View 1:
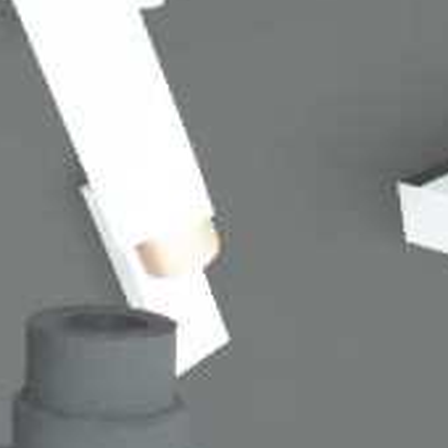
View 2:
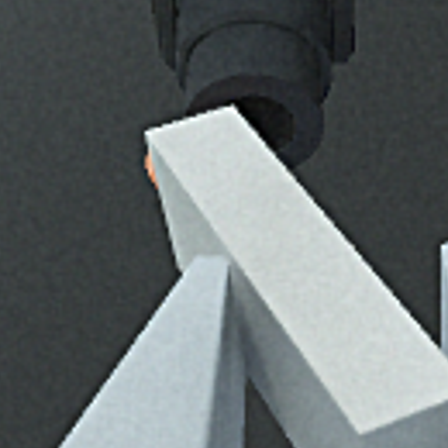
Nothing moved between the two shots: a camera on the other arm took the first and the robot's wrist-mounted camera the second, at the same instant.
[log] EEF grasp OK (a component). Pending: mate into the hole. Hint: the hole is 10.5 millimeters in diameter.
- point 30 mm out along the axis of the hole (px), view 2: (254, 309)
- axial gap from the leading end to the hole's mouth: 8.5 mm

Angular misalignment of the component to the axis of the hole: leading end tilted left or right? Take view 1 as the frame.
right

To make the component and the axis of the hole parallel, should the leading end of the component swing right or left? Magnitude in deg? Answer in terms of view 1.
left, 22°
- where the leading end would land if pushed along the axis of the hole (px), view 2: (183, 109)

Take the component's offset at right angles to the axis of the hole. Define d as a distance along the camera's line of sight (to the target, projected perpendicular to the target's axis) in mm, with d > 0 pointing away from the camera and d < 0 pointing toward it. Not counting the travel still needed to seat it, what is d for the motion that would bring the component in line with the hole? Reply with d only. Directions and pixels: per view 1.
3.1
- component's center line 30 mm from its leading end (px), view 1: (87, 23)
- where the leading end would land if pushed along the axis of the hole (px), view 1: (178, 330)
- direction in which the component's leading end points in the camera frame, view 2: [-0.46, -0.60, 0.65]
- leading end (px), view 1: (181, 258)

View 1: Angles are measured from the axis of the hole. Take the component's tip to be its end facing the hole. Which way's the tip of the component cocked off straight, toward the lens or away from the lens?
Away

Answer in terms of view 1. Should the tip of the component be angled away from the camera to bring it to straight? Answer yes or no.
no
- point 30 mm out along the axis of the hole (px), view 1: (112, 66)
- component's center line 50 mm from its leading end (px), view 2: (349, 386)
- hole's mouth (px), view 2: (254, 127)
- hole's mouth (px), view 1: (102, 321)
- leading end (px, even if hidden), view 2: (181, 158)
